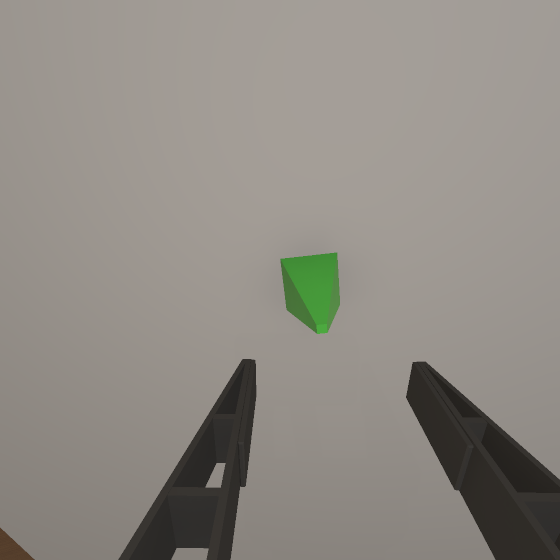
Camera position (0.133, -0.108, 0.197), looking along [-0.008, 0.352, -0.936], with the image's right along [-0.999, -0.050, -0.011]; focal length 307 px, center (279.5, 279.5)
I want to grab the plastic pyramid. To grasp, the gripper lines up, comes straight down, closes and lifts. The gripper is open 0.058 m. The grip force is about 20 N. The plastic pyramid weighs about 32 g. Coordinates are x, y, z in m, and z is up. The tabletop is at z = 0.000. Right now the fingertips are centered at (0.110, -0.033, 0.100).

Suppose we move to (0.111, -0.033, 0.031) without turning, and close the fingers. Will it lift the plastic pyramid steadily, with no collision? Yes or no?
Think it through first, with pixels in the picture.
Open fingertips: (265, 301) and (363, 302)
Their height above the table: 0.031 m
Way in: clear.
The fingers overlap it by 0.033 m from their tips.
Width at the pads: 0.023 m
Once gripped, the pads press on it about 15° from head-on.
Weight: about 32 g
Center of mass: (313, 292), 0.001 m horizontally from the middle of where it's gripped
The pads can hold that.
Answer: Yes
